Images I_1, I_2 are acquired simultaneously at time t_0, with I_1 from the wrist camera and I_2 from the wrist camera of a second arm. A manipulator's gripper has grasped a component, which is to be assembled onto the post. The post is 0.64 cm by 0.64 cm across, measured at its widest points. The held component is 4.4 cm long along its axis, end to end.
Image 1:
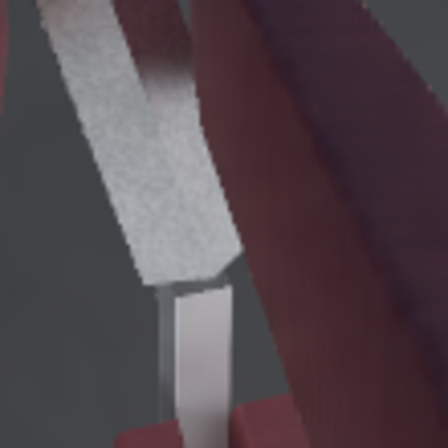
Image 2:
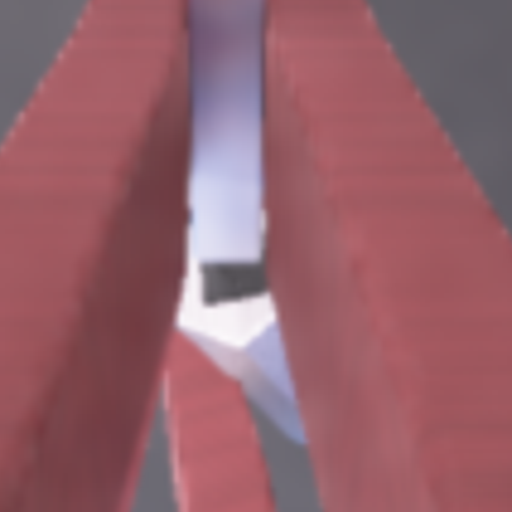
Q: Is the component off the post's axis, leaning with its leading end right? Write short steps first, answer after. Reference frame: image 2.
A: Leading end at [232, 267]
10 mm back along its center line: [261, 300]
If it were straight, that would be at [232, 316]
The difference has a component of 28.8 px right
At about 9.92 px/mm, that's 28.8 / 9.92 = 2.9 mm
Its rear end leans asin(2.9 / 10) = 17° that way, so its leading end points left
So: no

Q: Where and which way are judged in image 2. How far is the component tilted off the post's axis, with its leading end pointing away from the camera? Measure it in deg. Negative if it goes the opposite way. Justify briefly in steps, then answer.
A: Leading end at [232, 267]
10 mm back along its center line: [261, 300]
If it were straight, that would be at [232, 316]
The difference has a component of 12.9 px away from the camera
At about 9.37 px/mm, that's 12.9 / 9.37 = 1.4 mm
Its rear end leans asin(1.4 / 10) = 8° that way, so its leading end points toward the camera
So: -8

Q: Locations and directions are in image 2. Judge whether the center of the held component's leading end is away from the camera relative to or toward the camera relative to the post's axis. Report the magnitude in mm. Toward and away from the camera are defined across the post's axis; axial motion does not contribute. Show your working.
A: Image 2: leading end at [232, 267], post at [227, 229]
Image 1: leading end at [194, 242], post at [194, 273]
Let g be the gap along the axis, d the offset away from image 2's camera, and s the offset to the right in image 2
s ≈ 0.5 mm
In image 2 it looks 3.5 mm out along the axis: 0.48 g - 0.88 d = 3.5
In image 1 it looks 3.1 mm out along the axis: 0.81 g + 0.55 d - 0.21 s = 3.1
Solving: g = 4.9 mm, d = -1.3 mm
So: 1.3 mm toward
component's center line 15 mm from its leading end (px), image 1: [148, 118]
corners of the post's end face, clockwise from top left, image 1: [156, 261], [211, 250], [233, 286], [176, 297]
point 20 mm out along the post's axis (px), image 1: [195, 106]
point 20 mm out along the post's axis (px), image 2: [227, 327]
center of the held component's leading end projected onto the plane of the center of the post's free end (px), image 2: [232, 242]
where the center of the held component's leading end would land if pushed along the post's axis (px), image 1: [194, 282]

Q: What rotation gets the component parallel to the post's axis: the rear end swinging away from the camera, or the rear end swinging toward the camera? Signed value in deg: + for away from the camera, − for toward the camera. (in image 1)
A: -2

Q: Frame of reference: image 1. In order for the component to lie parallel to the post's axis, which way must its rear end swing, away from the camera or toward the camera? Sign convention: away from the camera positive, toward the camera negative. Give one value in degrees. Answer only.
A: -2

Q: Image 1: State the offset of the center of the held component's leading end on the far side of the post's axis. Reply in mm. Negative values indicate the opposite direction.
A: -1.4

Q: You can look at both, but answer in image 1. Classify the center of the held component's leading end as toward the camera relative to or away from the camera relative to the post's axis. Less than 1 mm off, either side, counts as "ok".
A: toward
